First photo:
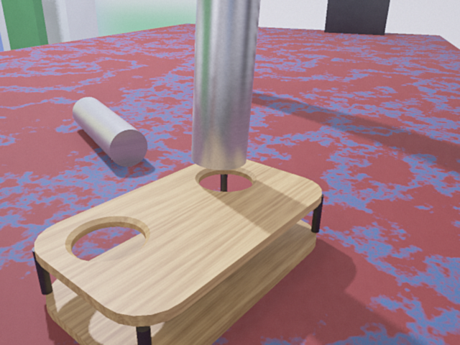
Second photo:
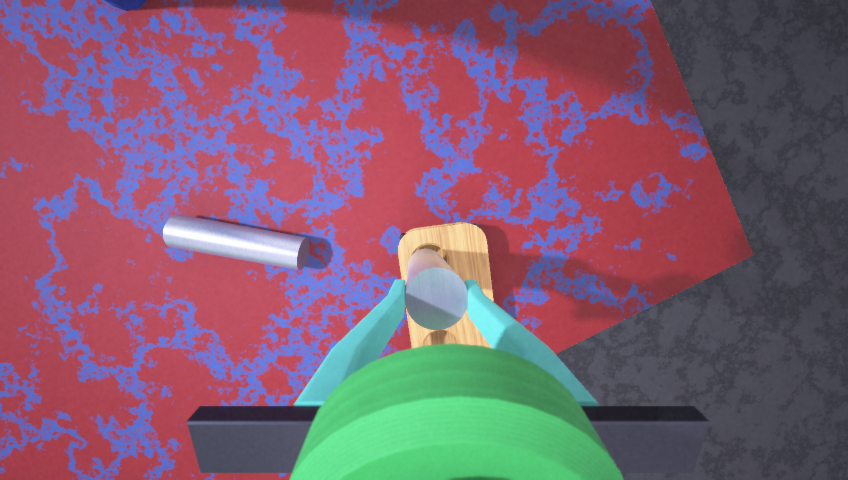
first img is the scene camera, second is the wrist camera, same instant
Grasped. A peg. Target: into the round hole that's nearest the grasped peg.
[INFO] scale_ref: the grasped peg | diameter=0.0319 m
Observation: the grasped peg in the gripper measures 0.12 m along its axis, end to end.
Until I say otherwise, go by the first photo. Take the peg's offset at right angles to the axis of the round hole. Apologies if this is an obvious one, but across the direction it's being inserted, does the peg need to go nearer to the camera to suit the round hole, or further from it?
nearer

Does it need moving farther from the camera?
No.

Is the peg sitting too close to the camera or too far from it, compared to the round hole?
Too far

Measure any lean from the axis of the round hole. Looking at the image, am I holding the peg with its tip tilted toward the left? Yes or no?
Yes

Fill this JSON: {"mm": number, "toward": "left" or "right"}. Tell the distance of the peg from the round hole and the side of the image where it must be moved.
{"mm": 4.2, "toward": "right"}
